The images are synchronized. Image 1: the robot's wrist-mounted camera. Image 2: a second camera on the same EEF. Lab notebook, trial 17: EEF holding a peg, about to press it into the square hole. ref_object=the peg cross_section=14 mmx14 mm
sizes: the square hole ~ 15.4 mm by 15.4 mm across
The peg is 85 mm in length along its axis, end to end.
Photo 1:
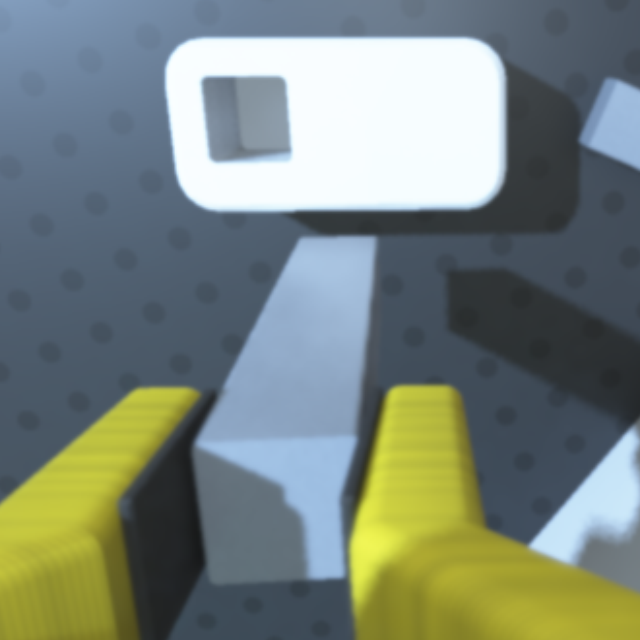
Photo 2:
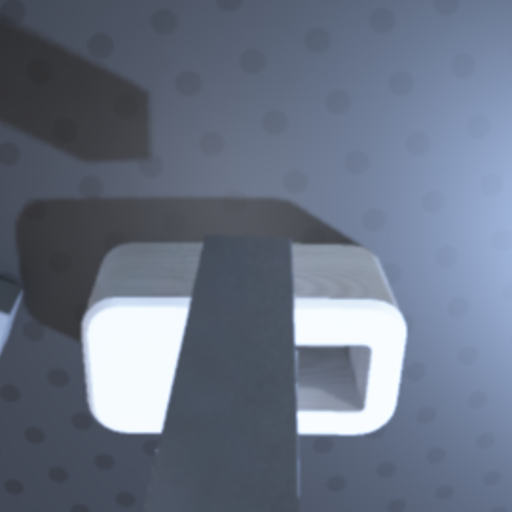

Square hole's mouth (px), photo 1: [247, 120]
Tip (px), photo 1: [341, 275]
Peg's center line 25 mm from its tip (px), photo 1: [331, 315]
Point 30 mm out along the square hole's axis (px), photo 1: [201, 134]
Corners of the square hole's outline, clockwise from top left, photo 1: [199, 75], [286, 75], [293, 163], [209, 163]
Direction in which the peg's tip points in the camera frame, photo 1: [-0.10, -0.34, 0.94]
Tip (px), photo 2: [247, 276]
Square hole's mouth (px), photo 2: [329, 379]
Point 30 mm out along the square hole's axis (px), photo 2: [349, 479]
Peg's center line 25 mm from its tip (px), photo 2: [240, 354]
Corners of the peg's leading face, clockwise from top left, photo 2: [204, 234], [292, 238], [288, 316], [204, 313]
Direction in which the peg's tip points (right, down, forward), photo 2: [0.08, -0.53, 0.84]
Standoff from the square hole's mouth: 10.6 mm
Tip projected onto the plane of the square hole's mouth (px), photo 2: [245, 250]
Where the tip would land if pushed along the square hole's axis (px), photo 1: [347, 262]

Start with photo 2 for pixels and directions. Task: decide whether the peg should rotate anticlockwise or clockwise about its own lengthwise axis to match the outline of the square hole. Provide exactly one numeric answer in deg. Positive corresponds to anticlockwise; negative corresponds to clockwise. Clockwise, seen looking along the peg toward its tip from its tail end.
0

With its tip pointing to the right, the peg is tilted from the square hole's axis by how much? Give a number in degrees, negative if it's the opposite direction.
3

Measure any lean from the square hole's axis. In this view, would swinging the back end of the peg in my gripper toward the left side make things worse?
Yes

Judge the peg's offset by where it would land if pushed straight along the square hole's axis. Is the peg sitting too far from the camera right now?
No

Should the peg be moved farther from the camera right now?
Yes

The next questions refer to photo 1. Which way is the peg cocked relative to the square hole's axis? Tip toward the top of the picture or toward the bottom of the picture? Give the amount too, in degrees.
0°
